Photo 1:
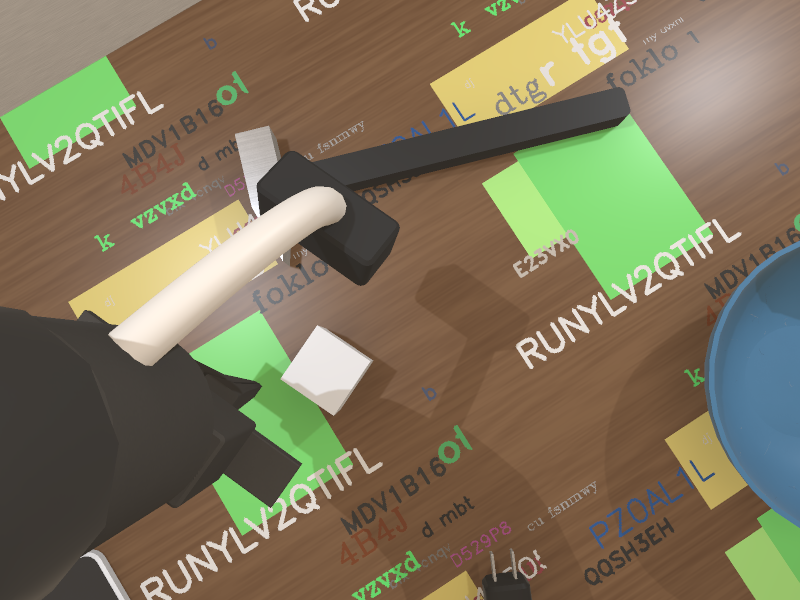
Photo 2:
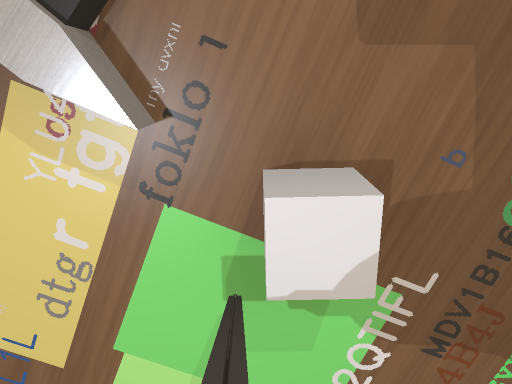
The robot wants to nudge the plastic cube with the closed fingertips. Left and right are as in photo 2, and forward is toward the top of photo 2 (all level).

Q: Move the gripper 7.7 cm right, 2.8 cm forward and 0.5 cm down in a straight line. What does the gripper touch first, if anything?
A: The plastic cube
